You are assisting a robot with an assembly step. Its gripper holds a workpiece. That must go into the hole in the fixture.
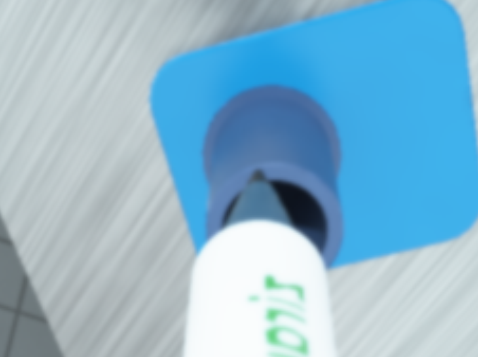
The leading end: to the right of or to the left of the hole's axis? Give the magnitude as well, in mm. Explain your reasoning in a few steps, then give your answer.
Leading end at x=258, y=174, hole at x=274, y=232
Gap along the axis ≈ 2.3 mm
Pushed straight in, it lands at x=258, y=169
Its miss has a component of 14.9 px to the left
Scale that way ≈ 5.71 px/mm
Offset = 14.9 / 5.71 = 2.6 mm
=> 2.6 mm left

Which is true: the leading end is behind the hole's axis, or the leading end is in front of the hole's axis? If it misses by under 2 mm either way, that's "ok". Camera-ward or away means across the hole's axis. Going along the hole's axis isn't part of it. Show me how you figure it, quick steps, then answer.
Leading end at x=258, y=174, hole at x=274, y=232
Gap along the axis ≈ 2.3 mm
Pushed straight in, it lands at x=258, y=169
Its miss has a component of 63.0 px toward the viewer
Scale that way ≈ 5.51 px/mm
Offset = 63.0 / 5.51 = 11.4 mm
=> in front

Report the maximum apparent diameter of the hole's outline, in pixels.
107

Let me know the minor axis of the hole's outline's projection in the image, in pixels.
100

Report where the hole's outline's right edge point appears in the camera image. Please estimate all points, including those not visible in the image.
x=328, y=230

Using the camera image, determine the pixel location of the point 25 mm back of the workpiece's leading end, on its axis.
x=259, y=236

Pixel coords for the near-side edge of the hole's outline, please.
x=273, y=179

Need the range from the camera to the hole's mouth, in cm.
18.5 cm

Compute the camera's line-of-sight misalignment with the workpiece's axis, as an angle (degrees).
21

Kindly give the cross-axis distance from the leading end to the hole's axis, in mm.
11.7
